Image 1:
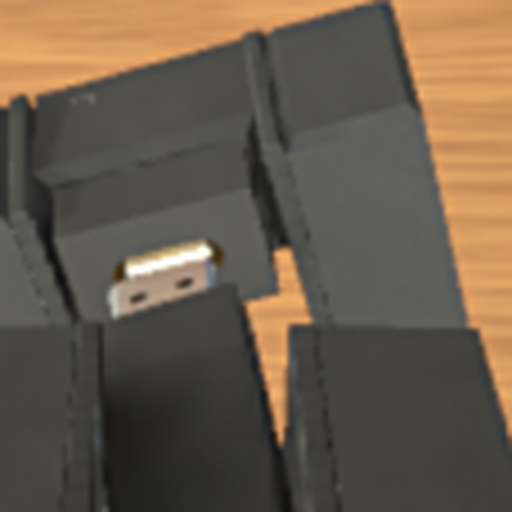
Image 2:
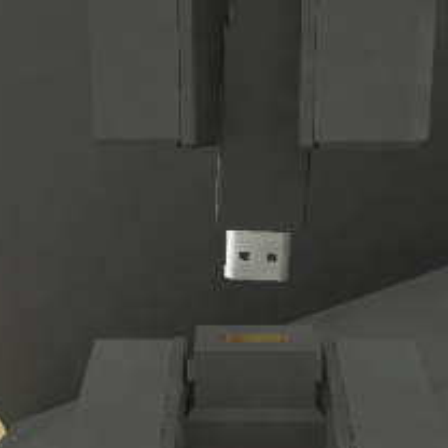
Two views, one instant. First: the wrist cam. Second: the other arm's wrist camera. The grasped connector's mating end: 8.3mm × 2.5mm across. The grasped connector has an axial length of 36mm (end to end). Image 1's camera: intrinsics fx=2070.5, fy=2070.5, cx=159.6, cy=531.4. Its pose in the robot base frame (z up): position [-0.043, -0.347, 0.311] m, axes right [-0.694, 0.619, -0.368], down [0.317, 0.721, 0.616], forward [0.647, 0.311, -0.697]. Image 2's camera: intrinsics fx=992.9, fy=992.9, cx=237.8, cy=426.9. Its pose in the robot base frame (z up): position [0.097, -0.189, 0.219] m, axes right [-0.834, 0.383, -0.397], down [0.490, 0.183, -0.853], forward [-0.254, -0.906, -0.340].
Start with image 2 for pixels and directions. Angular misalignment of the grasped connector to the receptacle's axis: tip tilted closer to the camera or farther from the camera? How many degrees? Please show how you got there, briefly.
If it were straight, the grasped connector would be seen about 73° from end-on
It's seen about 73° from end-on
Its back end leans 73 - 73 = 0°
Final answer: 0 deg
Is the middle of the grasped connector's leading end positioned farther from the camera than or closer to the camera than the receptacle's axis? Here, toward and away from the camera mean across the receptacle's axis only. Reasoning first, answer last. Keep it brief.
Image 2: tip at x=256, y=278, receptacle at x=254, y=337
Image 1: tip at x=162, y=282, receptacle at x=168, y=267
Let g be the gap along the axis, d the offset away from image 2's camera, and s the offset to the right in image 2
s ≈ 0.1 mm
In image 2 it looks 7.9 mm out along the axis: 0.94 g + 0.35 d = 7.9
In image 1 it looks 1.1 mm out along the axis: 0.52 g - 0.84 d - 0.17 s = 1.1
Solving: g = 7.2 mm, d = 3.1 mm
Final answer: farther
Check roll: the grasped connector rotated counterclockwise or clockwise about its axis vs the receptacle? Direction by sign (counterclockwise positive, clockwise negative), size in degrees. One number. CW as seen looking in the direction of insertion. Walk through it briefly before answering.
Across its tip, its midline runs from x=225, y=277 to x=286, y=280
Matched to the receptacle, that would run from x=225, y=276 to x=286, y=280
So it's rolled about 1° counterclockwise
Final answer: +1
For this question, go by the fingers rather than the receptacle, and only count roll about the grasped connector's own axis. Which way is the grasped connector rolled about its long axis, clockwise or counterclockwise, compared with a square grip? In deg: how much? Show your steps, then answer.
Across its tip, its midline runs from x=225, y=277 to x=286, y=280
Square in the fingers, that would run from x=226, y=274 to x=285, y=282
So it's rolled about 17° counterclockwise
Final answer: 17 deg counterclockwise
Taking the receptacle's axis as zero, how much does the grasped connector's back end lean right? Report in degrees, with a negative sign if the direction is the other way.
+3
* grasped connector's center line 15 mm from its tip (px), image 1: x=181, y=390
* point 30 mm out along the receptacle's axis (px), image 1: x=184, y=496
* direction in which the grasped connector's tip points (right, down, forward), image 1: [-0.09, -0.60, 0.79]
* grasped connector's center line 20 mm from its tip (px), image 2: x=266, y=123
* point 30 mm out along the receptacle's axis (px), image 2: x=256, y=103
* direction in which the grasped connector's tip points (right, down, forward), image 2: [-0.06, 0.90, 0.43]
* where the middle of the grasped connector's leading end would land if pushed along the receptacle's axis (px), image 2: x=255, y=329
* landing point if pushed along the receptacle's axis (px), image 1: x=159, y=233
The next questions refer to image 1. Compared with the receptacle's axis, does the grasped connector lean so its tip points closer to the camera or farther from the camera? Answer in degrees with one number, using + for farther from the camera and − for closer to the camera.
+1
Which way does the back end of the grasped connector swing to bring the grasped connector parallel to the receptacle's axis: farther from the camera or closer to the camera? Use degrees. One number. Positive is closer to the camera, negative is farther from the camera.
-1
